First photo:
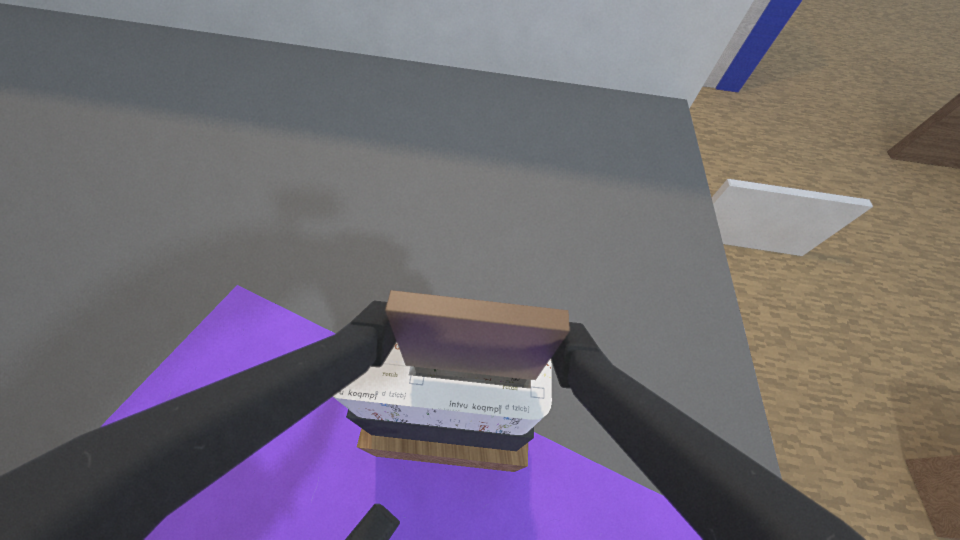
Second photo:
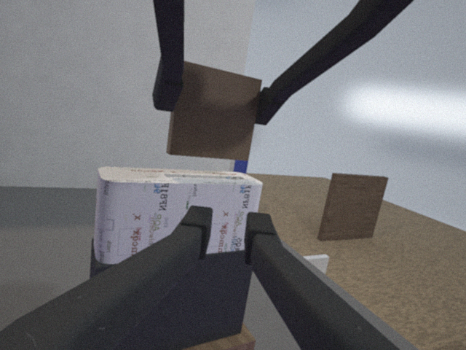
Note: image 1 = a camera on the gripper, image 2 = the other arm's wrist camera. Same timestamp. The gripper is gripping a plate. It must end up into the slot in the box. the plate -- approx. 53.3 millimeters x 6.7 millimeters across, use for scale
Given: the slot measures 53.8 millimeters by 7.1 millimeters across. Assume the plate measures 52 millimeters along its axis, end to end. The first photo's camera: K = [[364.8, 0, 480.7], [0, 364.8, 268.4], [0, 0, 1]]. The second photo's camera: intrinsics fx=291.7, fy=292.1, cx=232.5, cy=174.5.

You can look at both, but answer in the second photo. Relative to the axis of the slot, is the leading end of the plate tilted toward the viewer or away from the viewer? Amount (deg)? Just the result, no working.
Toward, 0.5°
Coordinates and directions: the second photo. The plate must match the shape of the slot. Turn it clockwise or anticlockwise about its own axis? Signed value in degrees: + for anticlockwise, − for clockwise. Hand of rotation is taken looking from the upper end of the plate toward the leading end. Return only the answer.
0.0
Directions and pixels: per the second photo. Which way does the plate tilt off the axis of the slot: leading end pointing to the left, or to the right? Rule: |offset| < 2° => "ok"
ok
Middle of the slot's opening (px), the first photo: [470, 373]
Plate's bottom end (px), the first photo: [471, 365]
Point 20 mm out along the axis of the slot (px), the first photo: [472, 359]
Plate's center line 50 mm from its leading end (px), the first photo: [478, 312]
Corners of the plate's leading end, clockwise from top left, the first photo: [408, 350], [535, 364], [535, 380], [405, 365]
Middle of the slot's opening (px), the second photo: [206, 176]
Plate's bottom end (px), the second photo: [209, 157]
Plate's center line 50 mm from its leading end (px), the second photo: [221, 73]
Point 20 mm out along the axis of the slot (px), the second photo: [211, 145]
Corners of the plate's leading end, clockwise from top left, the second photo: [166, 152], [243, 158], [248, 161], [169, 155]
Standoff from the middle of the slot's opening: 12.6 mm
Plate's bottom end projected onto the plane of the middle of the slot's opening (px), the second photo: [206, 176]
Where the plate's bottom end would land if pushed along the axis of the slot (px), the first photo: [470, 373]
